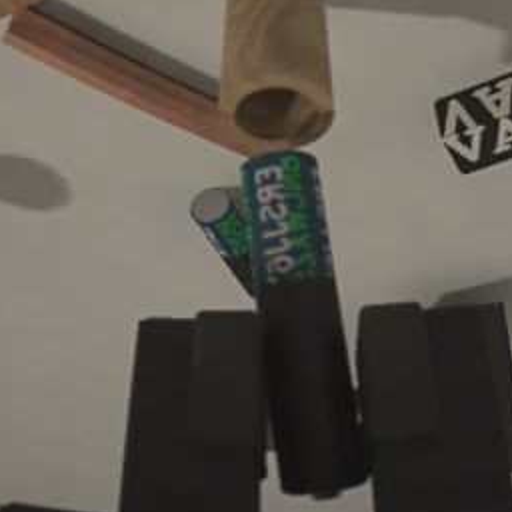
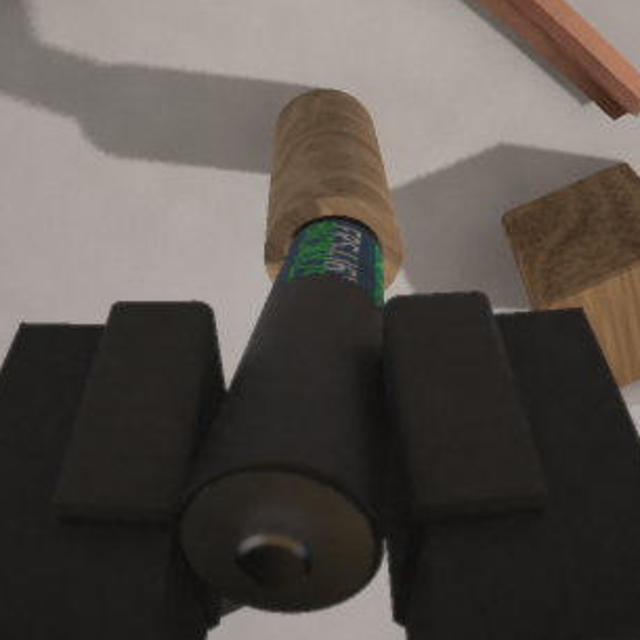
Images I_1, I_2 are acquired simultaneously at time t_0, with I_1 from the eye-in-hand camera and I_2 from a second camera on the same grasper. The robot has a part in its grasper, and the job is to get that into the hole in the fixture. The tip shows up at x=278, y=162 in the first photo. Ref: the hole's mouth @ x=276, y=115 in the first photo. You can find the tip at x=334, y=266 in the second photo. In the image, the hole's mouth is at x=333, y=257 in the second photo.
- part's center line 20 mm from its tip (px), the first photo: x=298, y=306
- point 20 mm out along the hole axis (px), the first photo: x=277, y=239
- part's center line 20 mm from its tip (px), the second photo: x=318, y=345
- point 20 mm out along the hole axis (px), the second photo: x=342, y=378
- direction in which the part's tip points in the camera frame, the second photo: [0.11, -0.20, 0.97]
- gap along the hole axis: 6 mm
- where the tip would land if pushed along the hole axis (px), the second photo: x=332, y=236
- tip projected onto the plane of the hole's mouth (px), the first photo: x=278, y=128

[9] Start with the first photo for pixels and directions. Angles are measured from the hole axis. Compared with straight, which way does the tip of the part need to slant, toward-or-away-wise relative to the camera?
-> Away from the camera

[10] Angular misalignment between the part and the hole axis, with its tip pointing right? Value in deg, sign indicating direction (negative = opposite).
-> -6

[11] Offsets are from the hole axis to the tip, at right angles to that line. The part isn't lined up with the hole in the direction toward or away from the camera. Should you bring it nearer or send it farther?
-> Nearer

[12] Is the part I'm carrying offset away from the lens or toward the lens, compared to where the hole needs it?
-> It's offset away from the lens.
